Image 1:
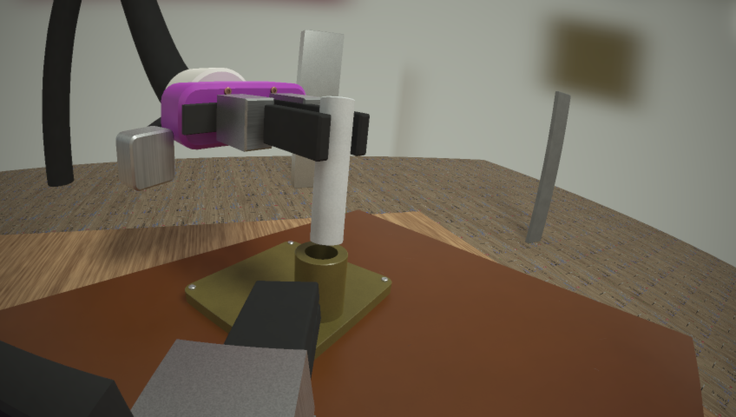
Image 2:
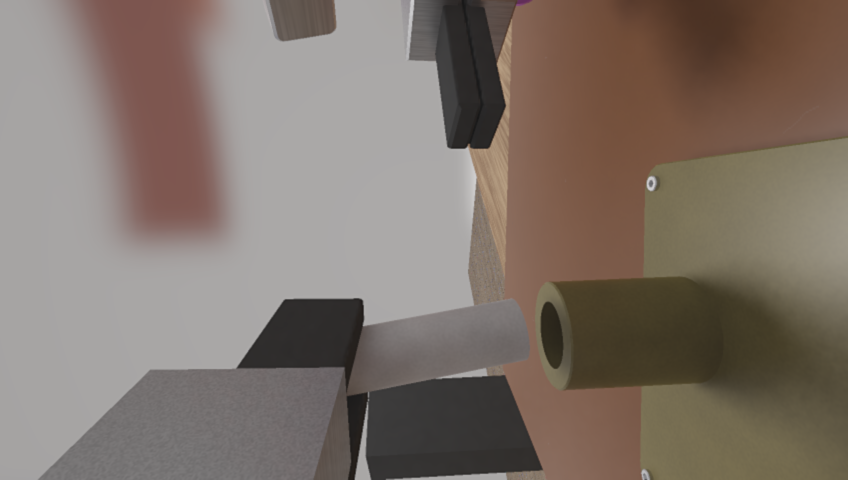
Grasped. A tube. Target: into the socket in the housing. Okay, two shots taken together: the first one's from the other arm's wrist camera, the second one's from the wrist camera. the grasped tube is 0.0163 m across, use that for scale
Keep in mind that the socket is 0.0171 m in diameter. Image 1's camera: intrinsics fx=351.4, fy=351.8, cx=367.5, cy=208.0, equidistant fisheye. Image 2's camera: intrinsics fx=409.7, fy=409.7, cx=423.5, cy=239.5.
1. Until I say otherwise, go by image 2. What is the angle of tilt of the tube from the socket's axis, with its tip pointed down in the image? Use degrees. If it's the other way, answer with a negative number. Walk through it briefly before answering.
Tip at (517, 328)
30 mm back along its center line: (407, 350)
If it were straight, that would be at (405, 334)
The difference has a component of 16.2 px down in the image
At about 3.93 px/mm, that's 16.2 / 3.93 = 4.1 mm
Its back end leans asin(4.1 / 30) = 8° that way, so its tip points up in the image
Answer: -8
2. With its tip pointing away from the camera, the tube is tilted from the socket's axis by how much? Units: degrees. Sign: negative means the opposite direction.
2
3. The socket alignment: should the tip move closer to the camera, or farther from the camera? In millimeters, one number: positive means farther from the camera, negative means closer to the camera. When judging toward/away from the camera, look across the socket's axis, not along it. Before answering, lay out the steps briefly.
Image 2: tip at (517, 328), socket at (550, 334)
Image 1: tip at (326, 240), socket at (321, 251)
Let g be the gap along the axis, d the offset away from image 2's camera, and s the offset downward in image 2
s ≈ -1.9 mm
In image 2 it looks 8.3 mm out along the axis: 0.95 g + 0.31 d = 8.3
In image 1 it looks 2.3 mm across the axis (right is positive): 0.95 d + 0.3 s = 2.3
Solving: g = 7.8 mm, d = 3.0 mm
Answer: -3.0
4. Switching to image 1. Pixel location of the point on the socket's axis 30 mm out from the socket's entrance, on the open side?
(324, 195)
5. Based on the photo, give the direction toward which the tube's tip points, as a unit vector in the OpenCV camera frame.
[-0.09, 0.98, 0.19]
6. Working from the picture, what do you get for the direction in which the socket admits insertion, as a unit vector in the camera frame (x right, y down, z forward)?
[-0.10, 0.94, 0.32]
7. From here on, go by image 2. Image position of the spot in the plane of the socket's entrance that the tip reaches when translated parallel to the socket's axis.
(546, 327)
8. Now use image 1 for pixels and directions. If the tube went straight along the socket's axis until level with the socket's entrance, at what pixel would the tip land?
(325, 254)
